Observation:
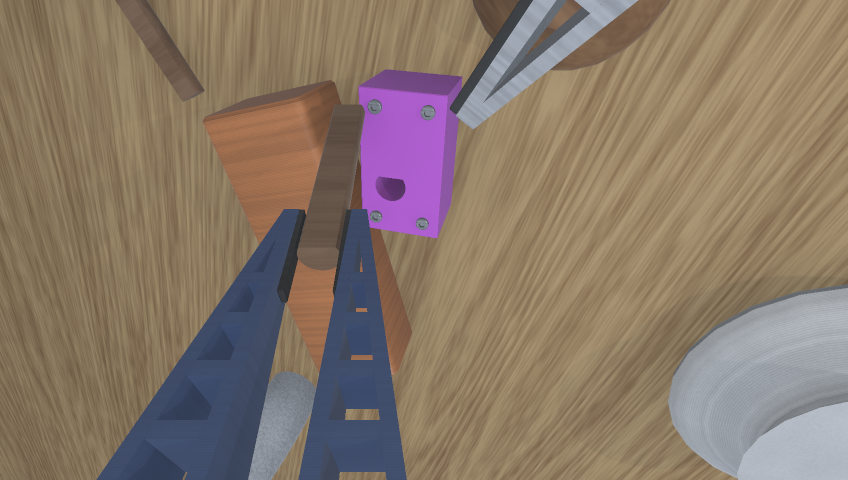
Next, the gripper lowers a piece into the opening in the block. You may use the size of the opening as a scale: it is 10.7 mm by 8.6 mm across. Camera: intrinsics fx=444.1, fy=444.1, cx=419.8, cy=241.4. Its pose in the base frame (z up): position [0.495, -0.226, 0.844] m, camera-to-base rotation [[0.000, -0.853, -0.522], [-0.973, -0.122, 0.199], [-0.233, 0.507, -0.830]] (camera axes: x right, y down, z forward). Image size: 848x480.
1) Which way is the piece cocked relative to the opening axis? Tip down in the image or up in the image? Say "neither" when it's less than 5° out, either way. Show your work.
Tip at (349, 112)
50 mm back along its center line: (326, 223)
If it were straight, that would be at (266, 172)
The difference has a component of 52.1 px down in the image
At about 4.02 px/mm, that's 52.1 / 4.02 = 13.0 mm
Its rear end leans asin(13.0 / 50) = 15° that way, so its tip points up in the image
Final answer: up

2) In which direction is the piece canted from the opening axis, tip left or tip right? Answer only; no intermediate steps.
left

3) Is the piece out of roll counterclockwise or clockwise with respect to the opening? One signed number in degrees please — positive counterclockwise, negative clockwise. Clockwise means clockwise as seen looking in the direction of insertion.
1

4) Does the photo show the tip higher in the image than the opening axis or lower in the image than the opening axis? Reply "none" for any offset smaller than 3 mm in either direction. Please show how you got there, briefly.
Tip at (349, 112), opening at (390, 186)
Gap along the axis ≈ 1.8 mm
Pushed straight in, it lands at (351, 110)
Its miss has a component of 73.0 px up in the image
Scale that way ≈ 2.93 px/mm
Offset = 73.0 / 2.93 = 24.9 mm
Final answer: higher

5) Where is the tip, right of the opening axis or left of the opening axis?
left

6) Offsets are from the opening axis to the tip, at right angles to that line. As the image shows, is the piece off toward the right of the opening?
No

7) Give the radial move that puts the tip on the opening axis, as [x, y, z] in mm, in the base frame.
[-24.9, -11.9, 0.0]

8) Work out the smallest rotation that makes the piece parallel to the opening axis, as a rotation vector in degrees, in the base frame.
[-13, 15, 0]

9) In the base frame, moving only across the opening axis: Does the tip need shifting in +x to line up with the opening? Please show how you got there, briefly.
Move right ≈ 11.9 mm, along [0.00, -1.00, 0.00]
Move down in the image ≈ 24.9 mm, along [-1.00, 0.00, 0.00]
x: 11.9 × 0.0 + 24.9 × -1.0 = -24.9 mm
Final answer: no

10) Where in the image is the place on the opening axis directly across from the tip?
(388, 188)
